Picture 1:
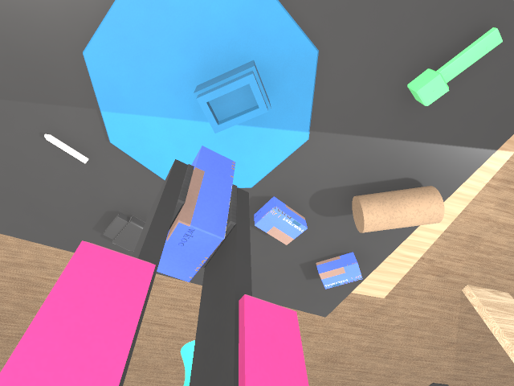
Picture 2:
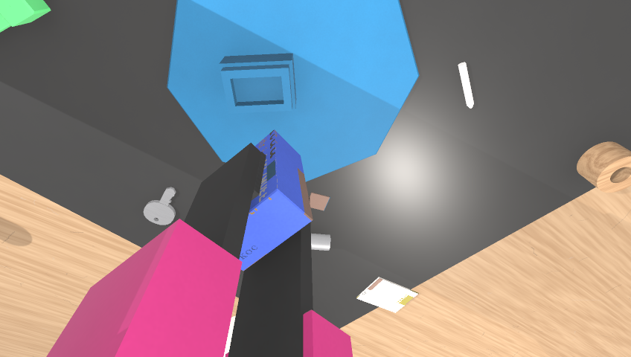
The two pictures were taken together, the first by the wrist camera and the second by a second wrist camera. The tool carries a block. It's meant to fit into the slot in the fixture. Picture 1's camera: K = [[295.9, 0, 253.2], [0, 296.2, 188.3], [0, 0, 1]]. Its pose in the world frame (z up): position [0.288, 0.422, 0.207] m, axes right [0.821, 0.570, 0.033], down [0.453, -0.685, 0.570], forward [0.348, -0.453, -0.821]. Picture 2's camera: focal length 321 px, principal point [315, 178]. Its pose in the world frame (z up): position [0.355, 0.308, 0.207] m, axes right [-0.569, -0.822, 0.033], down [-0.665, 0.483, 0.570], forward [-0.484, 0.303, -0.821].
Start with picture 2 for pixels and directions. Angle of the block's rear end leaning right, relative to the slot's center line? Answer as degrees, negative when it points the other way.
4
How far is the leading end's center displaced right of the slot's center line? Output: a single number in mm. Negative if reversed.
9.8
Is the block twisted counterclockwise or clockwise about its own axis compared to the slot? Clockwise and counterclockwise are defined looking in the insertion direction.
Counterclockwise
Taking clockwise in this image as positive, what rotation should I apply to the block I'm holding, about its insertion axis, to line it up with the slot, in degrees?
+37°
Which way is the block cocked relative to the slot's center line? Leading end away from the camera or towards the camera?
Away
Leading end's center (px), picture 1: [204, 176]
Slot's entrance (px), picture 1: [233, 105]
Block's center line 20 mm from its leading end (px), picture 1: [196, 210]
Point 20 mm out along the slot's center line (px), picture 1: [232, 117]
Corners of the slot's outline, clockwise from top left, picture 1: [206, 102], [249, 83], [259, 108], [218, 125]
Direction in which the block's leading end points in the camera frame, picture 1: [0.03, -0.64, 0.77]
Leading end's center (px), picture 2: [261, 164]
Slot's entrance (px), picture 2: [257, 91]
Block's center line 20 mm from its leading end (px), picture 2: [260, 193]
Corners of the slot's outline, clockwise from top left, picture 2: [229, 78], [281, 76], [284, 103], [235, 106]
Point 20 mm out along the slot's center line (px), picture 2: [253, 104]
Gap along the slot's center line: 77.9 mm
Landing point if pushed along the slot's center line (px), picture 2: [275, 92]
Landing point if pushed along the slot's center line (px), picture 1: [217, 110]
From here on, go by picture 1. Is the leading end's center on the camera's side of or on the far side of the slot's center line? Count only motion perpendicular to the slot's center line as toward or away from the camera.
Far side
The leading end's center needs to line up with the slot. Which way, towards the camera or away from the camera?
Towards
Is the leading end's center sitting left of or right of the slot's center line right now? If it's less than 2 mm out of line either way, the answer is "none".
Left
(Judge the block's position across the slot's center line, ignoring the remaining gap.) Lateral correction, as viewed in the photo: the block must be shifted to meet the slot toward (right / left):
Right
